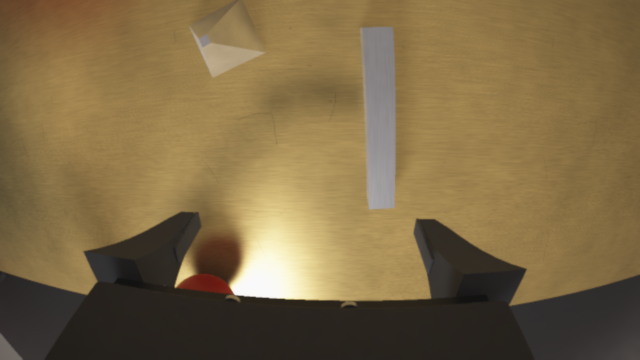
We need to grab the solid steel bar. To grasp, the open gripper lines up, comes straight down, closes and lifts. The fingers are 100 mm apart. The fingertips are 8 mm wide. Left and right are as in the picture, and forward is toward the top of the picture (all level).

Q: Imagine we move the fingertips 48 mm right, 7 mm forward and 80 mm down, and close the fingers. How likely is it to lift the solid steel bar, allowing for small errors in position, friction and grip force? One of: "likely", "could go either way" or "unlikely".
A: unlikely
